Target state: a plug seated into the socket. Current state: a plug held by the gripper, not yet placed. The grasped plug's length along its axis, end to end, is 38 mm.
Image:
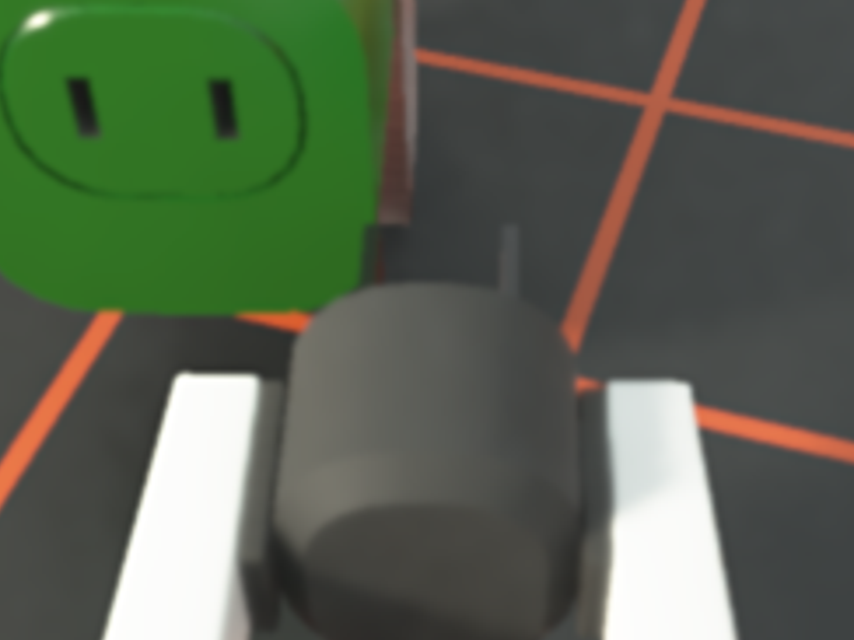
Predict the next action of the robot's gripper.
Shift the plug 28 mm to the left and 7 mm toward the viewer. Then guide it straight in.

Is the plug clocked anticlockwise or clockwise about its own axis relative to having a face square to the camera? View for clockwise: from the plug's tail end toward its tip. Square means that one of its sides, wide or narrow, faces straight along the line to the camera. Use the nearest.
anticlockwise

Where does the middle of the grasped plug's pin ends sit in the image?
(441, 247)

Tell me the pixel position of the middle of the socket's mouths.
(153, 108)

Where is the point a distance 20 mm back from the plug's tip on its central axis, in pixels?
(434, 410)

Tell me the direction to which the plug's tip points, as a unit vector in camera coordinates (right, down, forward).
[0.02, -0.75, 0.66]

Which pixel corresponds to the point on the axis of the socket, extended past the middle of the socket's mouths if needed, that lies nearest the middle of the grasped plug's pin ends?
(144, 147)

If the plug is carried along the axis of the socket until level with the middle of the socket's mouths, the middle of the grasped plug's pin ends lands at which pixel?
(443, 208)
